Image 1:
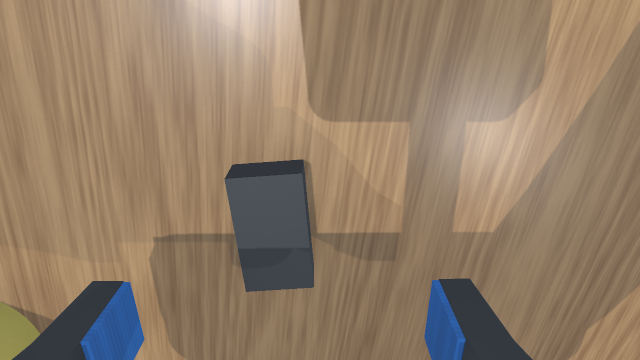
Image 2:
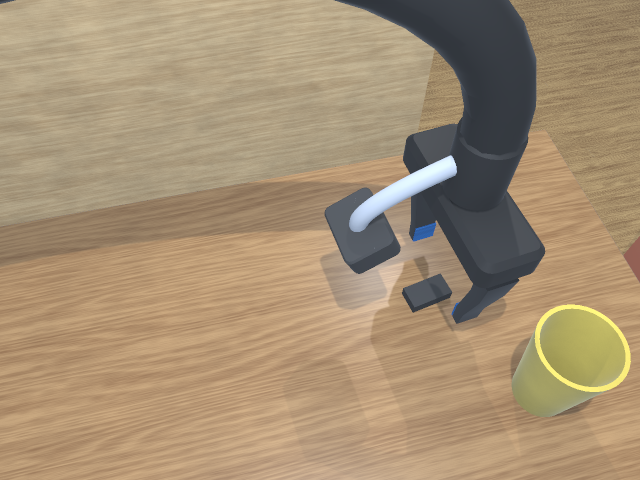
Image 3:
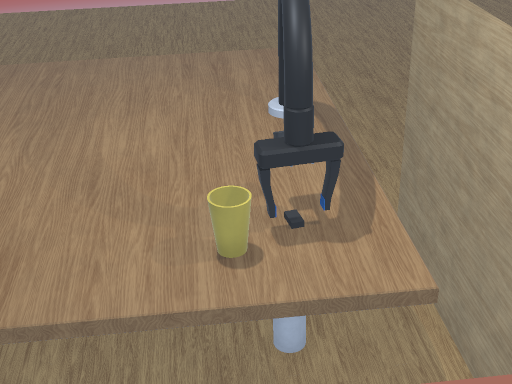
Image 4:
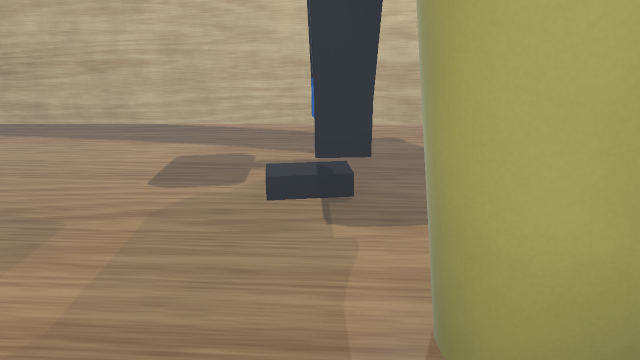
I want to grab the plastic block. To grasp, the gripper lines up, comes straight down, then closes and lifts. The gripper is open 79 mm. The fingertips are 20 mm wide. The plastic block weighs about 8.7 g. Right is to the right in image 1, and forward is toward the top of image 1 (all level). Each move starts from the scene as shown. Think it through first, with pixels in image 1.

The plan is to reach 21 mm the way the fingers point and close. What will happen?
Open fingertips: (166, 264) and (410, 262)
Their height above the table: 7 mm
Way in: clear.
The fingers overlap it by 4 mm from their tips.
Width at the pads: 23 mm
Once gripped, the pads press on it head-on.
Weight: about 8.7 g
Center of mass: (273, 227), 13 mm horizontally from the middle of where it's gripped
The pads can hold that.
Answer: It's held firmly, and lifts cleanly.

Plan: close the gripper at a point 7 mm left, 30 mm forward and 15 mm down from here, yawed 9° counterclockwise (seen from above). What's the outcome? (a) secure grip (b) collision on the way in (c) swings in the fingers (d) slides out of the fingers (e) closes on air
Open fingertips: (122, 207) and (402, 165)
Their height above the table: 13 mm
Way in: clear.
Between the pads: nothing. They close 2 mm short of it.
Answer: e

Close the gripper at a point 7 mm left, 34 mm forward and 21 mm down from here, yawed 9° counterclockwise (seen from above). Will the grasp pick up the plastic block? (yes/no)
Open fingertips: (129, 184) and (397, 143)
Their height above the table: 7 mm
Way in: clear.
The fingers overlap it by 4 mm from their tips.
Width at the pads: 21 mm
Once gripped, the pads press on it head-on.
Weight: about 8.7 g
Center of mass: (273, 227), 17 mm horizontally from the middle of where it's gripped
The pads can hold that.
Answer: yes

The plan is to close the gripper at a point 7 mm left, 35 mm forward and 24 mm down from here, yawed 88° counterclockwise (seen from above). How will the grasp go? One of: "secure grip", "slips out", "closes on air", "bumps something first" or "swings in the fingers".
Open fingertips: (265, 270) and (258, 12)
Their height above the table: 4 mm
Way in: a finger hits the plastic block at (244, 282).
Answer: bumps something first

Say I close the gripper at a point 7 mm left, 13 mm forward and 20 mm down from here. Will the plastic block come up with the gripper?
Open fingertips: (136, 231) and (394, 230)
Their height above the table: 8 mm
Way in: clear.
The fingers overlap it by 3 mm from their tips.
Width at the pads: 21 mm
Once gripped, the pads press on it head-on.
Weight: about 8.7 g
Center of mass: (273, 227), 0 mm horizontally from the middle of where it's gripped
The pads can hold that.
Answer: Yes.

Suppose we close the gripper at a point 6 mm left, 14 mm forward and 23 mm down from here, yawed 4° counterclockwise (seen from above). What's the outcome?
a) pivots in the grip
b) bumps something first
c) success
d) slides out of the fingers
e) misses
Open fingertips: (144, 231) and (394, 214)
Their height above the table: 4 mm
Way in: clear.
The fingers overlap it by 7 mm from their tips.
Width at the pads: 21 mm
Once gripped, the pads press on it head-on.
Weight: about 8.7 g
Center of mass: (273, 227), 1 mm horizontally from the middle of where it's gripped
The pads can hold that.
Answer: c
